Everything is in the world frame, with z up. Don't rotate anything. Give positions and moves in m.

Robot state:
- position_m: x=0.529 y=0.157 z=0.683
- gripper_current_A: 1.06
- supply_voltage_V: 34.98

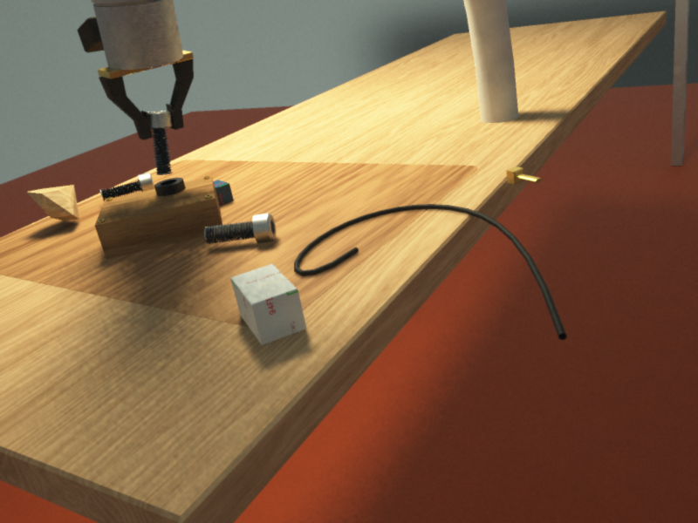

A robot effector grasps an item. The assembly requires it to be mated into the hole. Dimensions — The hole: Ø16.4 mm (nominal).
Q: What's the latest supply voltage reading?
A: 34.98 V
